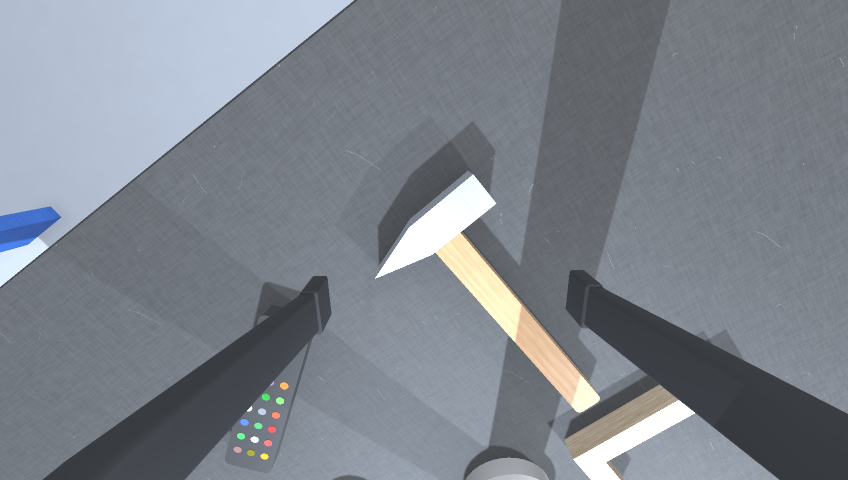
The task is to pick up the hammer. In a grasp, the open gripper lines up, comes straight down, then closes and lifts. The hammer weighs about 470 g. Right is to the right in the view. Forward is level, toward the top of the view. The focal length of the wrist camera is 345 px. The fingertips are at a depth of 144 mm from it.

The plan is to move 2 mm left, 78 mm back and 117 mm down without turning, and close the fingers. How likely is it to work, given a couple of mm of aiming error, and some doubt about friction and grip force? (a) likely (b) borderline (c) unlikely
c
